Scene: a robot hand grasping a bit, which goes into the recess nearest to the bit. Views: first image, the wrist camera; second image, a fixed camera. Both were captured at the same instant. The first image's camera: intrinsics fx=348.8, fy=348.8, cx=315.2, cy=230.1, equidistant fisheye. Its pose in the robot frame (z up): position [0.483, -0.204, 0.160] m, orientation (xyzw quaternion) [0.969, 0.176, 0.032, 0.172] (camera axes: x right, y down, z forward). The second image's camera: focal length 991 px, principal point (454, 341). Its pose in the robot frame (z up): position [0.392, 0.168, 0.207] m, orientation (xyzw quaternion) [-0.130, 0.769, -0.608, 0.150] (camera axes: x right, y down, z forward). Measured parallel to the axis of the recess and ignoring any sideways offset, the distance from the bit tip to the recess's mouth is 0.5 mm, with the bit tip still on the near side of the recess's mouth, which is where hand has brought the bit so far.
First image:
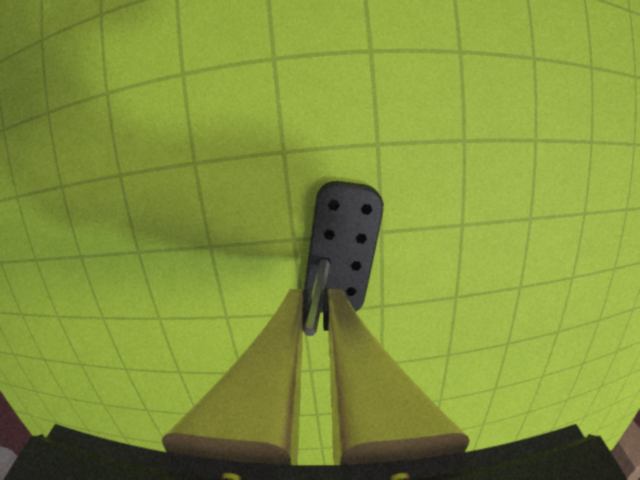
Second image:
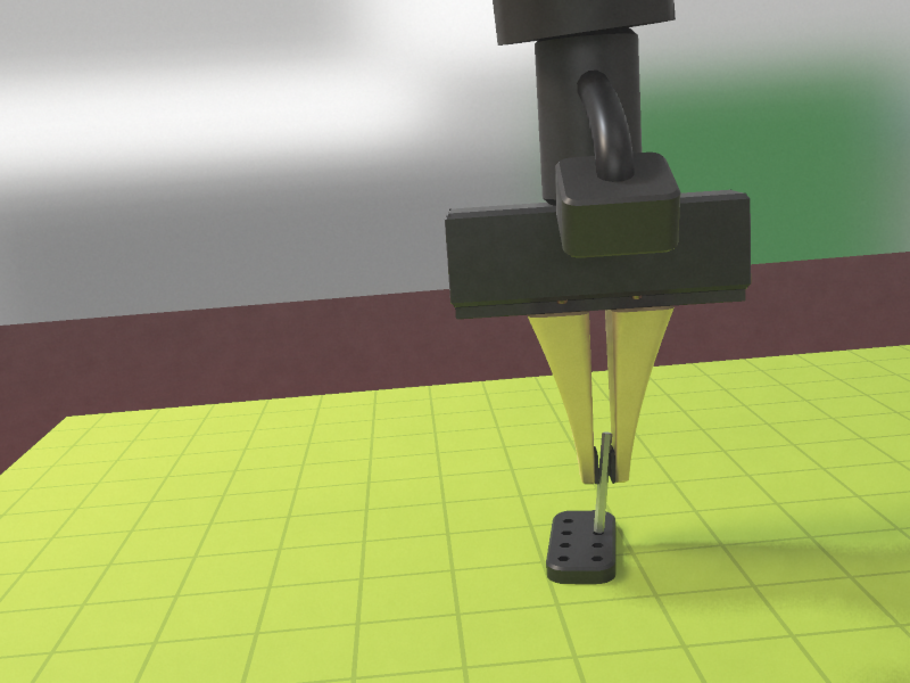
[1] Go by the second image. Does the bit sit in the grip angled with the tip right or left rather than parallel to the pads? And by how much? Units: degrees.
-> left, 8 degrees
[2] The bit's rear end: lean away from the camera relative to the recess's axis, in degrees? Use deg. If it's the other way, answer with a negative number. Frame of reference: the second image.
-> 6
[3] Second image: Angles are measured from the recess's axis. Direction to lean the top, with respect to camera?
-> Toward the camera.
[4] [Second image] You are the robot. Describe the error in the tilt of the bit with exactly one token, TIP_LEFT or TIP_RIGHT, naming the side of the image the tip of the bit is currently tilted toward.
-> TIP_LEFT
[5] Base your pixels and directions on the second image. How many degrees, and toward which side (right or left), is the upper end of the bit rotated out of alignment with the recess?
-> 7° to the right
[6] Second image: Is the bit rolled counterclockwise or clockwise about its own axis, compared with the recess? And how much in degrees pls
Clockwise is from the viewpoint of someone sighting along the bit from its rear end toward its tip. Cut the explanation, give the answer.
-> counterclockwise, 7 degrees
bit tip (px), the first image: (324, 263)
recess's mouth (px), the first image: (325, 262)
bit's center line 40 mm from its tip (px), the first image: (313, 316)
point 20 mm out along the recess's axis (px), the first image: (326, 282)
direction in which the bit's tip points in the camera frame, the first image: [0.13, -0.43, 0.89]
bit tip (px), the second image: (598, 531)
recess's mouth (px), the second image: (598, 532)
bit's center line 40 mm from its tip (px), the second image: (605, 451)
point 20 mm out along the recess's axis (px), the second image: (596, 494)
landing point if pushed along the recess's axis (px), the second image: (598, 532)
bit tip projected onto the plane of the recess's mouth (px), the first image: (324, 262)
